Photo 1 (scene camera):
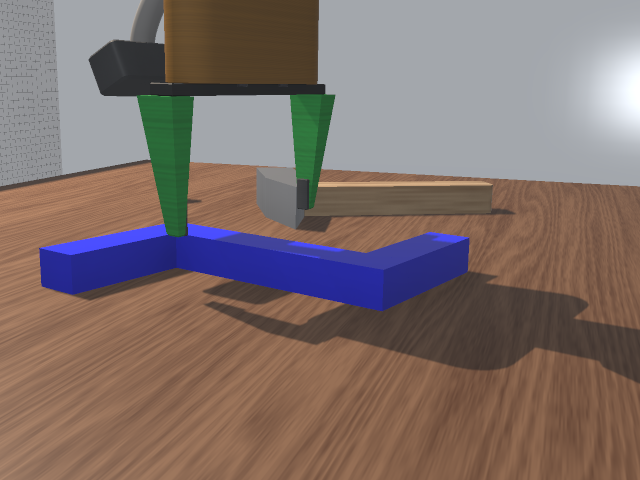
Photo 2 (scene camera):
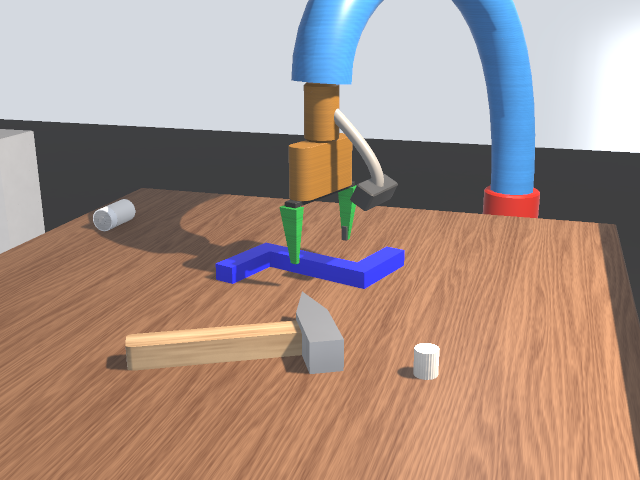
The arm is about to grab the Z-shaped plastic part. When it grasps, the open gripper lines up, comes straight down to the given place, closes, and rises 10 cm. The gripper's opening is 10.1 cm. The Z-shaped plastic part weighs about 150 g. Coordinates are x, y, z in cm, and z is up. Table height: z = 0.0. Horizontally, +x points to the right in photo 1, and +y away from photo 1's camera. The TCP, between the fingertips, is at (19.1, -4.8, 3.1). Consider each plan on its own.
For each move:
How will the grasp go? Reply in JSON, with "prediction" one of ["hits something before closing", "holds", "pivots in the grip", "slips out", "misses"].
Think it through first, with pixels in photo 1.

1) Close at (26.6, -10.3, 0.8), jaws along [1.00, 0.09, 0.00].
Open fingertips: (286, 289) and (489, 288)
Their height above the table: 0.8 cm
Way in: clear.
The fingers overlap it by 1.2 cm from their tips.
They meet a corner or a slope.
That's too steep for friction to hold.
Answer: {"prediction": "slips out"}

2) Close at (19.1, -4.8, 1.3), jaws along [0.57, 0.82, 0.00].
Open fingertips: (183, 269) and (301, 238)
Their height above the table: 1.3 cm
Way in: clear.
The fingers overlap it by 0.8 cm from their tips.
Width at the pads: 2.5 cm
Once gripped, the pads press on it head-on.
Weight: about 150 g
Center of mass: (266, 260), 1.4 cm horizontally from the middle of where it's gripped
The pads can hold that.
Answer: {"prediction": "holds"}
